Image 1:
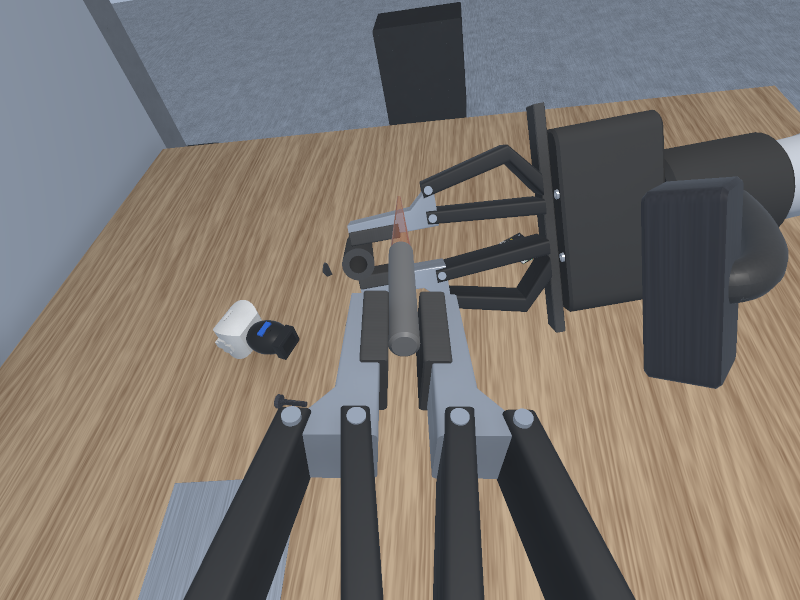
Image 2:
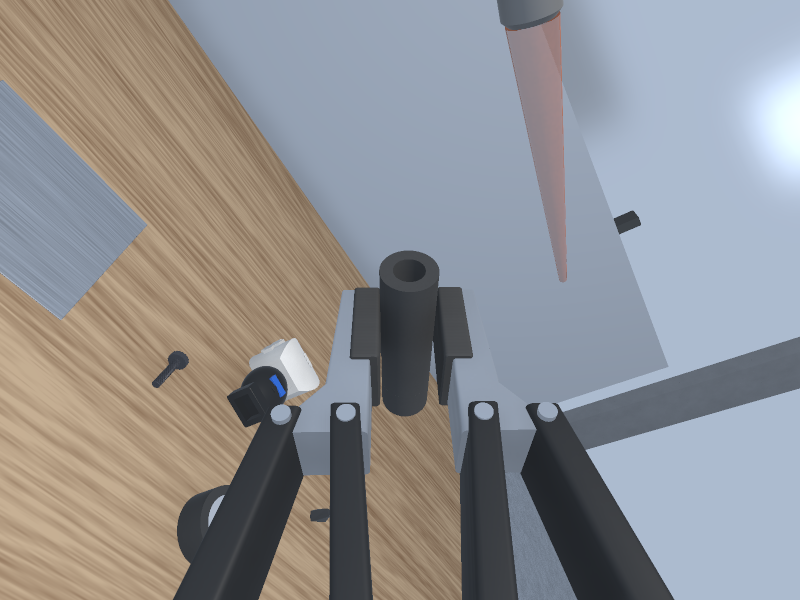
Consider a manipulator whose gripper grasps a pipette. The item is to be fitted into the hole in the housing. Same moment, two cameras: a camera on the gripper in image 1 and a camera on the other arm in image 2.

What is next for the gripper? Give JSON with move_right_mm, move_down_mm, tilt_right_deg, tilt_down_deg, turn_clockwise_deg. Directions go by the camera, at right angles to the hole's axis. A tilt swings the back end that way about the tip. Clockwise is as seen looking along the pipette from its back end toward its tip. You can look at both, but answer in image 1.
{"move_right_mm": -20.2, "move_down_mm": 36.6, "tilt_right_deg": 3, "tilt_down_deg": -19, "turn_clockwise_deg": 0}
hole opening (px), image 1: (358, 264)
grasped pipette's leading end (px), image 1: (398, 197)
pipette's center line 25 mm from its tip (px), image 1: (399, 220)
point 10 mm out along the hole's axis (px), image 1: (358, 268)
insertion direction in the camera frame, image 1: [-0.07, -0.27, 0.96]
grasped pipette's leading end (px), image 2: (563, 279)
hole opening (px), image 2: (409, 270)
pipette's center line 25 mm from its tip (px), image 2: (551, 179)
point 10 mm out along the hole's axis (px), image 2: (410, 243)
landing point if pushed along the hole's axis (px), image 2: (540, 342)
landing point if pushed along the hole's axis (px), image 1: (395, 194)
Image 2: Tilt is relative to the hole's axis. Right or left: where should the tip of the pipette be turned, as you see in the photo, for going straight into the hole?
left
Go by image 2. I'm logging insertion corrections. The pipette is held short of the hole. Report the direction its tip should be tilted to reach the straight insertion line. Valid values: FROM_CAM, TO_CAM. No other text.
FROM_CAM
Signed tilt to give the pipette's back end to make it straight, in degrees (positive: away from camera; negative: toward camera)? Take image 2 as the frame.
-2.0°
